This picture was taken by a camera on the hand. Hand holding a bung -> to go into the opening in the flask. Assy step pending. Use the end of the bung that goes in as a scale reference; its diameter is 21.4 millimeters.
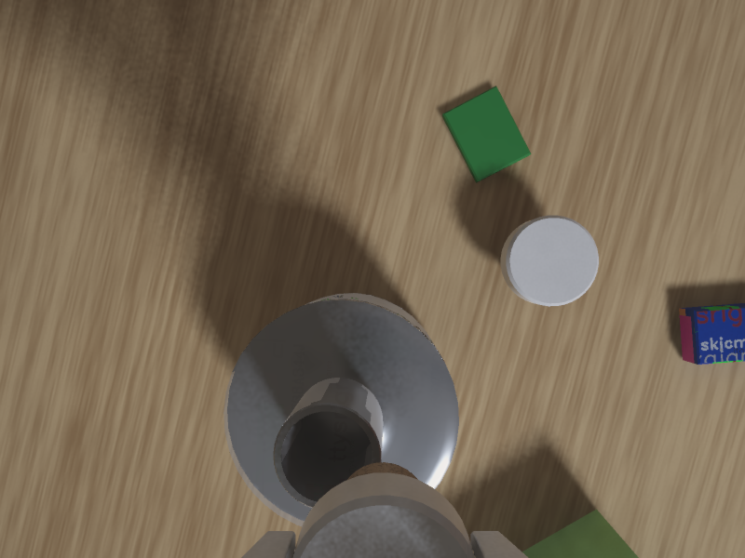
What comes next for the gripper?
Move the bung 14.0 mm left and 2.8 mm towards the camera. Then guide it straight in.
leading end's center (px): [382, 505]
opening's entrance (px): [326, 457]
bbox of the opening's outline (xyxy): [281, 411, 372, 503]
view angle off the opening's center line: 25°
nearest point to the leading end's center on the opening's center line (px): [319, 479]
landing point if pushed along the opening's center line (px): [383, 480]
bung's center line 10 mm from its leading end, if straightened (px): [381, 535]
